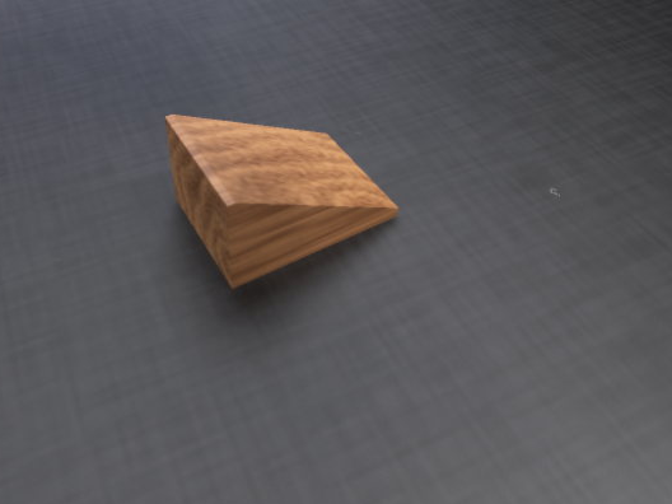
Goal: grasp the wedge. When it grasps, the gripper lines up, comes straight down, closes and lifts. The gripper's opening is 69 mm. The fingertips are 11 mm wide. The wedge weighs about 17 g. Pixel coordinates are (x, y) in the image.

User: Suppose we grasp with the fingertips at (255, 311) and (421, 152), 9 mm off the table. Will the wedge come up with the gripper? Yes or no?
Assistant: No
